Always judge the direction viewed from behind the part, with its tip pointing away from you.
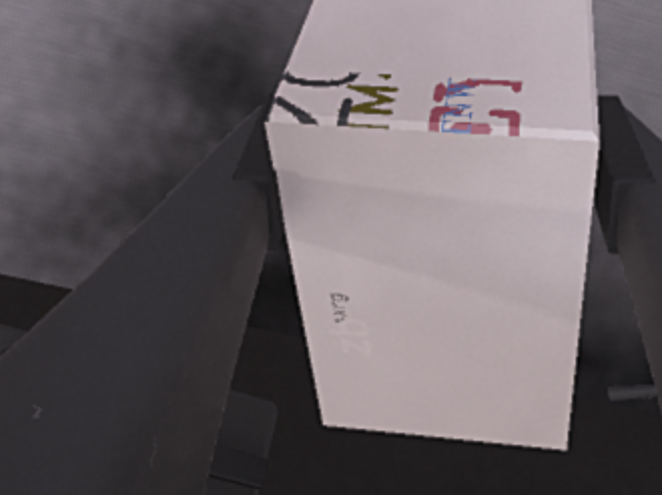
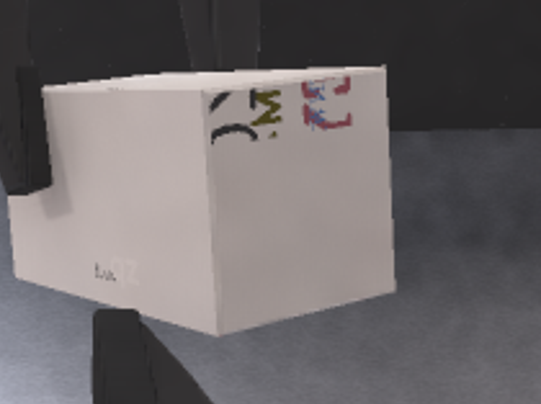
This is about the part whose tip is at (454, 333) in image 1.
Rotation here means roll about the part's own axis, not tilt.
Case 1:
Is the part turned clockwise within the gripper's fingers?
Yes
